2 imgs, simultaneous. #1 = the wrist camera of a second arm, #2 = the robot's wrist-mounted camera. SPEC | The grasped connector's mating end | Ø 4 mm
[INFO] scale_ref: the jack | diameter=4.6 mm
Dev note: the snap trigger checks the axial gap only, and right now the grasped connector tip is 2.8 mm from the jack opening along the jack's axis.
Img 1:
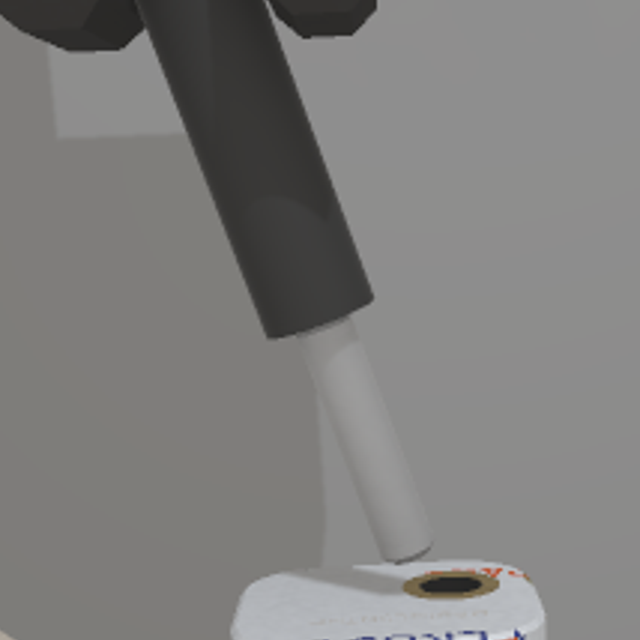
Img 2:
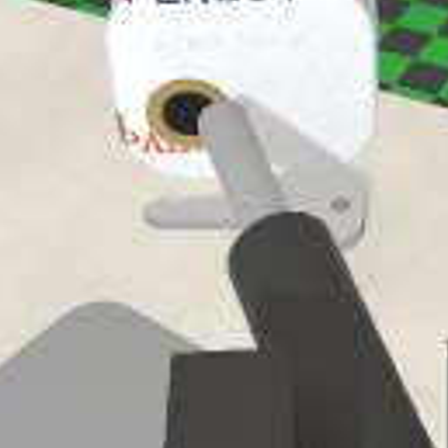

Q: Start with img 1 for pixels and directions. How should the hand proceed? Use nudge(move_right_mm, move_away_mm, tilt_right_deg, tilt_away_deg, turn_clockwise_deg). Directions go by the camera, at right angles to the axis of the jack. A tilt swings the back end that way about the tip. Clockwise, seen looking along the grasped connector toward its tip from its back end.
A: nudge(2.7, 1.7, 17, 2, 0)
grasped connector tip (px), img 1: [411, 556]
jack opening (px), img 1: [450, 585]
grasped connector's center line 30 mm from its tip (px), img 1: [256, 148]
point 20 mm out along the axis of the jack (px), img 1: [439, 308]
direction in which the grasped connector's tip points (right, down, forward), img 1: [0.34, 0.91, 0.22]
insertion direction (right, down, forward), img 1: [0.04, 0.98, 0.19]
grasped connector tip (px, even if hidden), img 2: [220, 117]
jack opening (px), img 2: [189, 113]
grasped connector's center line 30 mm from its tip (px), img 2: [329, 367]
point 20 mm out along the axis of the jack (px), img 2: [168, 282]
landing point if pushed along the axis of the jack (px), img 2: [222, 96]
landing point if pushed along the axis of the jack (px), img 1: [412, 594]
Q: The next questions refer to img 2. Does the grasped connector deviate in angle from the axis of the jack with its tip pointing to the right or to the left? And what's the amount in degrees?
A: left, 17°
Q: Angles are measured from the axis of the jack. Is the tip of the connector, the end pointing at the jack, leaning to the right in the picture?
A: No
